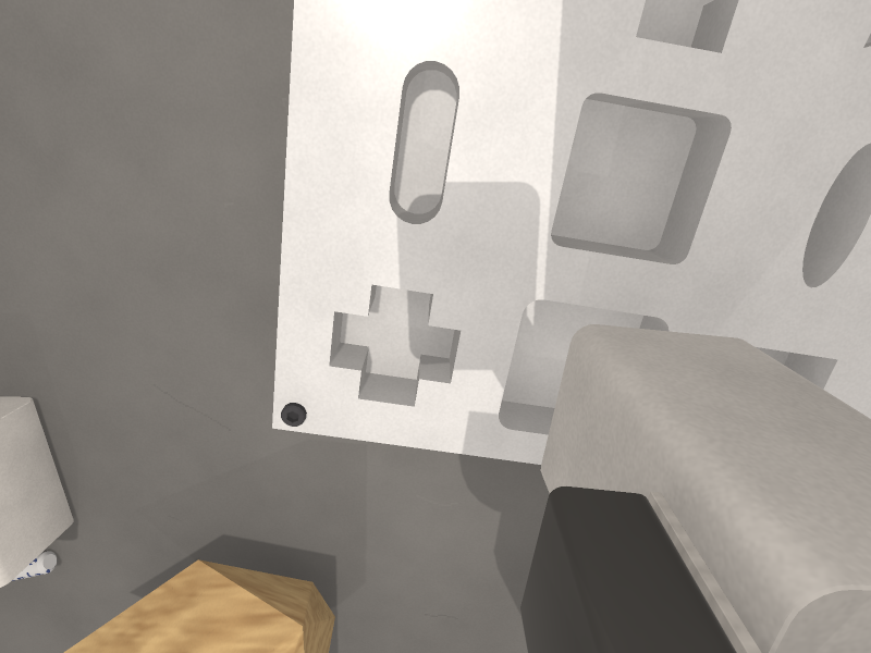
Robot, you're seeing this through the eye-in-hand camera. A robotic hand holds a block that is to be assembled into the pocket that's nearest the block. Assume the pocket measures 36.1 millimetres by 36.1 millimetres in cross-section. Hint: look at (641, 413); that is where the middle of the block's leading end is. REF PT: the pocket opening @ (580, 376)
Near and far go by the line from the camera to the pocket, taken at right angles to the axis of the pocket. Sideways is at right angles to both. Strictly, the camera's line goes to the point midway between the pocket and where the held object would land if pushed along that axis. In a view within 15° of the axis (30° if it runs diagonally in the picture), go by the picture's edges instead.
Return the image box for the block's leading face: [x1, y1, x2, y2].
[536, 321, 756, 491]
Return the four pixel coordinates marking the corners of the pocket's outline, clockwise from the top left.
(526, 297), (673, 319), (629, 446), (495, 427)
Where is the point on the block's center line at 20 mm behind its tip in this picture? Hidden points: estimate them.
(696, 479)
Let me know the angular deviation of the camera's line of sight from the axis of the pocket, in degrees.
30.9
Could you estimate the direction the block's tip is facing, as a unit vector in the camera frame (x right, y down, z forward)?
[-0.06, -0.37, 0.93]
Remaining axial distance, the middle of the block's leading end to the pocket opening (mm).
26.1 mm
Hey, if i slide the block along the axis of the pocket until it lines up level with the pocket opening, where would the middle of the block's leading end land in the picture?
(600, 358)
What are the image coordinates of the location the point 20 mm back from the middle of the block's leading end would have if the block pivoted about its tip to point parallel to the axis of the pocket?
(689, 478)
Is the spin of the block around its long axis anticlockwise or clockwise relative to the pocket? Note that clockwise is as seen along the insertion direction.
Anticlockwise
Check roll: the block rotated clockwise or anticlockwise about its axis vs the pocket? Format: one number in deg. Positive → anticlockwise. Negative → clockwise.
2.2
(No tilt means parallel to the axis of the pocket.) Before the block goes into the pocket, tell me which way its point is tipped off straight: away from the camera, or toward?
Toward
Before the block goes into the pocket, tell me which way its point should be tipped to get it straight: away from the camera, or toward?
Away
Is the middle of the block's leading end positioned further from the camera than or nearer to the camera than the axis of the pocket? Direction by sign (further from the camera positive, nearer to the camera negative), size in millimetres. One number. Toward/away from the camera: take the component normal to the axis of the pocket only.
-1.5
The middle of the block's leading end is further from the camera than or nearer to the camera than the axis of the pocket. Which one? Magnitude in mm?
1.5 mm nearer
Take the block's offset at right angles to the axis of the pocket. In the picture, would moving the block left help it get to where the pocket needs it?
Yes
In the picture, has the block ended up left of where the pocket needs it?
No
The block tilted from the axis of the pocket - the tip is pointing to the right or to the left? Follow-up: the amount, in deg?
2.4° left
